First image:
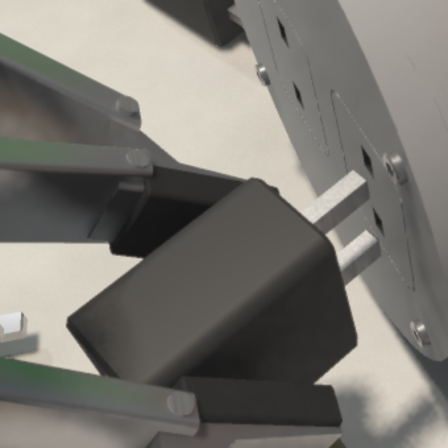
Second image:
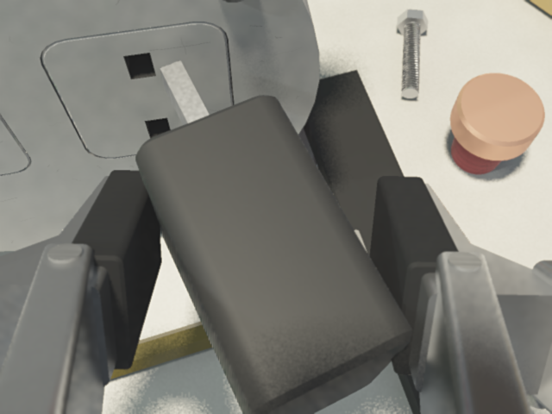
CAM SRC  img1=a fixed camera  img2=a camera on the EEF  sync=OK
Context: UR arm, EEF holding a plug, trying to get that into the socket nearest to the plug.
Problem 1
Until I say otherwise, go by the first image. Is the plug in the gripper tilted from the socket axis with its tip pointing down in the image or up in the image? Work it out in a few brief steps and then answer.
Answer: Tip at [369, 213]
50 mm back along its center line: [183, 365]
If it were straight, that would be at [151, 315]
The difference has a component of 58.6 px down in the image
At about 4.98 px/mm, that's 58.6 / 4.98 = 11.8 mm
Its tail end leans asin(11.8 / 50) = 14° that way, so its tip points up in the image
Final answer: up
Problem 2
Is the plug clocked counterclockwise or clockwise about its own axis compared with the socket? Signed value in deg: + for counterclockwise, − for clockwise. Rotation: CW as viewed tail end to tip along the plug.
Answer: -1
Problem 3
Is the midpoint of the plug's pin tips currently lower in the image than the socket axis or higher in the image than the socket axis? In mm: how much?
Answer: 3.6 mm lower
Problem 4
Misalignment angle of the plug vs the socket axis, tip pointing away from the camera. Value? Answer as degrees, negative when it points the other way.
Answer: 9
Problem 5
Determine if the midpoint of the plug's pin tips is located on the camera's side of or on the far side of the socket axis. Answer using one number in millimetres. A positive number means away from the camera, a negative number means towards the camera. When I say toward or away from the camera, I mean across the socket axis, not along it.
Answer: -4.4
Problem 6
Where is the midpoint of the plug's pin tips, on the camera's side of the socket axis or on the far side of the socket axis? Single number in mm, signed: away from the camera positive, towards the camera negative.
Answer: -4.4
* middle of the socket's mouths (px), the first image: [373, 193]
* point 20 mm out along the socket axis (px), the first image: [290, 231]
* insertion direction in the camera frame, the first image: [0.89, -0.41, 0.21]
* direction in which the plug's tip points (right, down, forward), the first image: [0.73, -0.59, 0.35]
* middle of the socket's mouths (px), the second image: [150, 99]
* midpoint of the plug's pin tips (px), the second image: [177, 105]
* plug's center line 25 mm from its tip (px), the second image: [230, 208]
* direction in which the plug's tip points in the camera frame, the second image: [-0.44, -0.82, 0.36]
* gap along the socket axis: 3.5 mm
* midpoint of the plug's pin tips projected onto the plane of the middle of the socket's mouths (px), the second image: [176, 91]
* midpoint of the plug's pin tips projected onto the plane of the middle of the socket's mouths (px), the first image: [383, 206]
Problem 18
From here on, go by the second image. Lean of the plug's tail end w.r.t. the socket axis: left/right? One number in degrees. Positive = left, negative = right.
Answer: -16
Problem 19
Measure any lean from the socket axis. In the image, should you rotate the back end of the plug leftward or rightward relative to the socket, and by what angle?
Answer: Leftward, 16°
